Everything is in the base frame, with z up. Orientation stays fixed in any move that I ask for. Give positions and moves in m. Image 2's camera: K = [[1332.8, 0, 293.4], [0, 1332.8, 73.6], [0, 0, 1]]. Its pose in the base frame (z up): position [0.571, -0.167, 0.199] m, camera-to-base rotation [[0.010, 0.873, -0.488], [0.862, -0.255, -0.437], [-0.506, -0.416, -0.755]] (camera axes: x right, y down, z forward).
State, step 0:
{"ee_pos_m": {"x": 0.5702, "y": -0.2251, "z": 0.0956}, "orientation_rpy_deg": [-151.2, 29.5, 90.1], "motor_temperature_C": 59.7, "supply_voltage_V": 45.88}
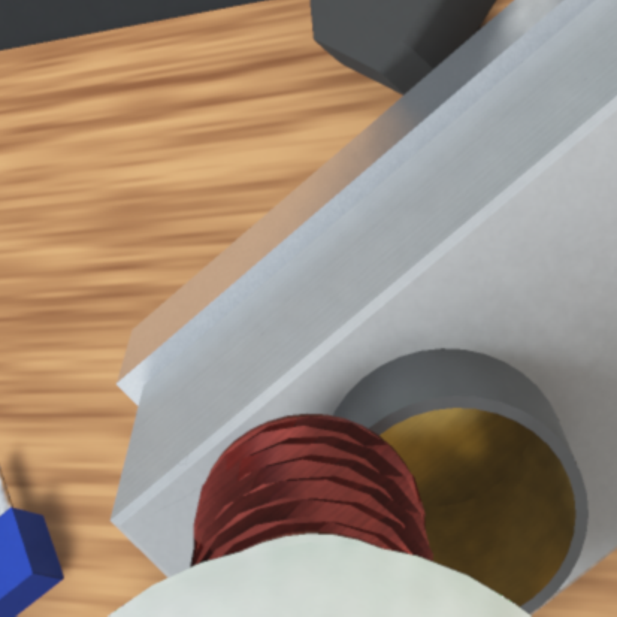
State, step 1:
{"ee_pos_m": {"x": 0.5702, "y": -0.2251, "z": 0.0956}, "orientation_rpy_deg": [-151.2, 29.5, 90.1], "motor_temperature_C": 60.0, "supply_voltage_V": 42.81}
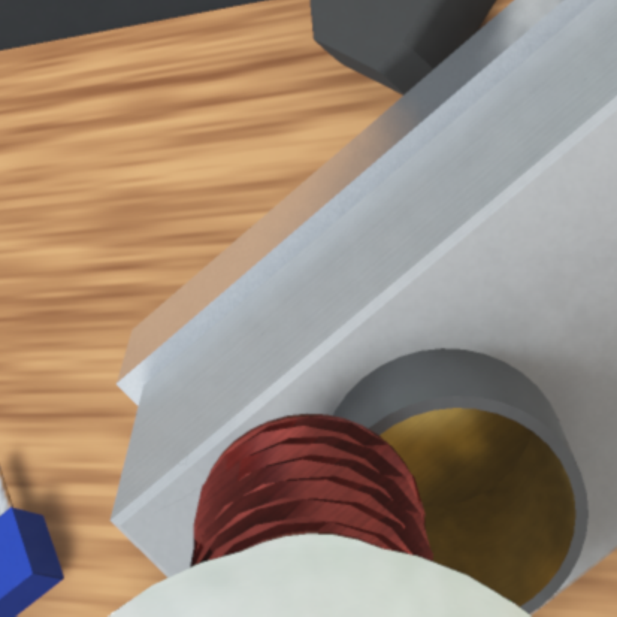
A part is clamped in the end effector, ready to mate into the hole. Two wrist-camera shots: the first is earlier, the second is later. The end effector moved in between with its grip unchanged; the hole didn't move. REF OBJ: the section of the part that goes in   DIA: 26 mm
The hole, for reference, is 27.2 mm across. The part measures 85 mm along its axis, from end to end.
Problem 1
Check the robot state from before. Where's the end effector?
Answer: {"x": 0.5702, "y": -0.2251, "z": 0.0956}
